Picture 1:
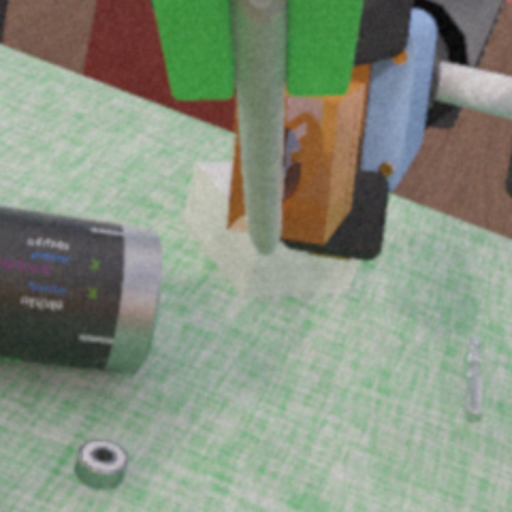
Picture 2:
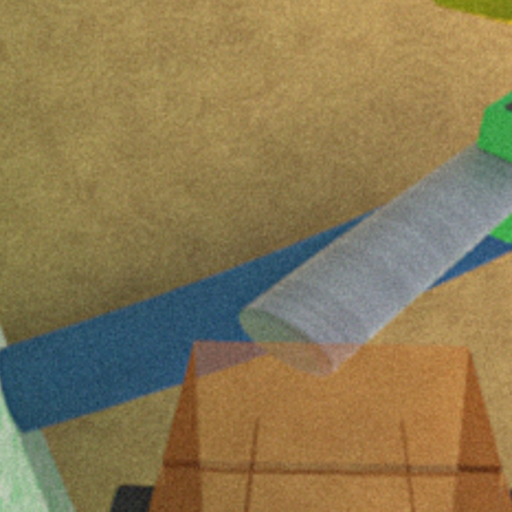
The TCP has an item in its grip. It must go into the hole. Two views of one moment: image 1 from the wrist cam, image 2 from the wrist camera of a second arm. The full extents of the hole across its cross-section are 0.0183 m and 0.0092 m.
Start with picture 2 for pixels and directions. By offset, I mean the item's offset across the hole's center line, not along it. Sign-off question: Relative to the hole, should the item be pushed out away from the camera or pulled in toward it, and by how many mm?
Out away from the camera, 1.4 mm

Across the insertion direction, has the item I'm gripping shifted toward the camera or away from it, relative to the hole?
It has shifted toward the camera.

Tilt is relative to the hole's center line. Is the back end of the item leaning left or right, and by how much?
Right, 33°

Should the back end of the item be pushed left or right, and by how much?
Left, 33°

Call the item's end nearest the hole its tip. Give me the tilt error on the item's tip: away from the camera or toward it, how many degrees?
Away from the camera, 12°

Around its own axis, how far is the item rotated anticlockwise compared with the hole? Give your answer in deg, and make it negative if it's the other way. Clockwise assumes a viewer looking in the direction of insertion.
14

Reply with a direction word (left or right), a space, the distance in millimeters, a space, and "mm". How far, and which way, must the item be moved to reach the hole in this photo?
right 6.9 mm

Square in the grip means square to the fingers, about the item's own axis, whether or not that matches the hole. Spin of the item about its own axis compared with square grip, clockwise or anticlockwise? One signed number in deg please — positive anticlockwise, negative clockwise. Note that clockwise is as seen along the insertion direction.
4

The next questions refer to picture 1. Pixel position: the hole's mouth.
(280, 168)

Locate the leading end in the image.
(263, 219)

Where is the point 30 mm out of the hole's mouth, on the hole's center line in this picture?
(246, 196)

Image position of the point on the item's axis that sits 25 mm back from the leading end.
(262, 175)

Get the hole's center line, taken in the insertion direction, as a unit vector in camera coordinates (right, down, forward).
[0.25, -0.32, 0.92]

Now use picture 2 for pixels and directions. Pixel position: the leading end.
(280, 345)

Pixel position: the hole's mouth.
(329, 429)

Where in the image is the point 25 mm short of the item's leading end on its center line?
(375, 268)

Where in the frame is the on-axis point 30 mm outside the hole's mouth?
(329, 327)

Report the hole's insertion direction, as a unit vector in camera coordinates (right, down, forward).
[-0.01, 0.53, -0.85]

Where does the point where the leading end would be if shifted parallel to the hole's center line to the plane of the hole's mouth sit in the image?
(273, 416)

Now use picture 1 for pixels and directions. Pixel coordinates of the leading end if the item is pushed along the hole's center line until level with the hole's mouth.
(285, 199)

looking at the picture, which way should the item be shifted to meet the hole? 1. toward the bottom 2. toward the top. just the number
2

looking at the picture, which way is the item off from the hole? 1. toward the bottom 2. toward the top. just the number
1
